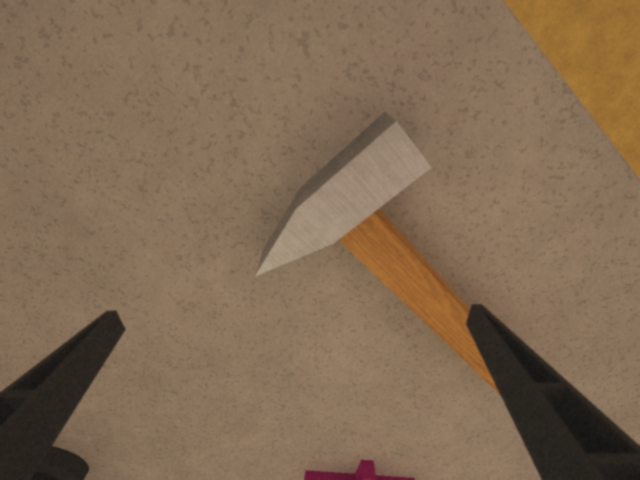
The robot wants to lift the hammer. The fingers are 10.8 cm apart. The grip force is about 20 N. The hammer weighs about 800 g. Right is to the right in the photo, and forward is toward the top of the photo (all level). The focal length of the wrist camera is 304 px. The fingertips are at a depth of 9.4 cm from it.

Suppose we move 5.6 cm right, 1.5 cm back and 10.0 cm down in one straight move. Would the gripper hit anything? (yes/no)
yes
